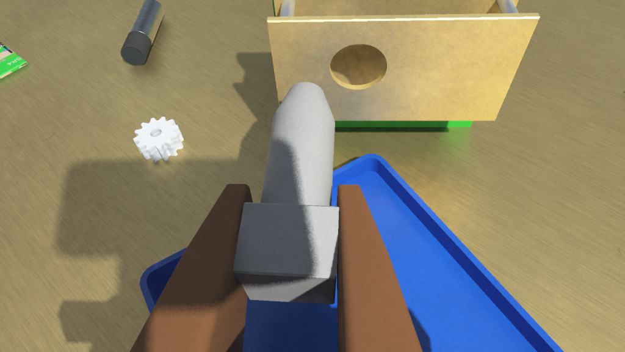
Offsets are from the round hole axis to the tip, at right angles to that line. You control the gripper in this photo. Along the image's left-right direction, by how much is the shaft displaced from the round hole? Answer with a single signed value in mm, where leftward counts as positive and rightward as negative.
+18.7 mm
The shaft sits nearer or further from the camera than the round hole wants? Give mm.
Nearer, 1.9 mm.
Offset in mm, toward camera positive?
1.9 mm
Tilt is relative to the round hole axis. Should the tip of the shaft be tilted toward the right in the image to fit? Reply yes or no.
no
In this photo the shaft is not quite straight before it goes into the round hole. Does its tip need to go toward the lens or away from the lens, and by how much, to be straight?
Away from the lens, 5°
